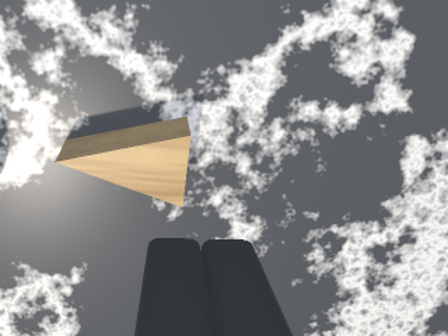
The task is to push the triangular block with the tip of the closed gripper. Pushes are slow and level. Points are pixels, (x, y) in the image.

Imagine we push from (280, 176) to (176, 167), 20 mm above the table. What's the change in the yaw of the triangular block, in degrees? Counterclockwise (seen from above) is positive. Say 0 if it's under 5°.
0
